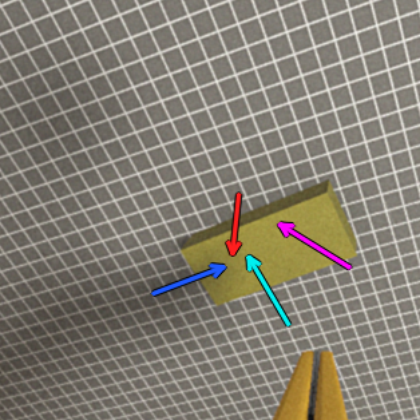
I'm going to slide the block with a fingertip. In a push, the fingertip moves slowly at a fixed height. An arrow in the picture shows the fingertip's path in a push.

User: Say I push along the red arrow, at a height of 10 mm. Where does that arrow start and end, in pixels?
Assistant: From (238, 194) to (232, 253)

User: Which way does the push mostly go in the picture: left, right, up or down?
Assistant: down

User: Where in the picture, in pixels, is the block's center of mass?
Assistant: (271, 244)

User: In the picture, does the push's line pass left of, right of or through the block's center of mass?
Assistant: Left of it

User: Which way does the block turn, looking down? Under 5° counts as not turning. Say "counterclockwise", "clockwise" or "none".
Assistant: counterclockwise
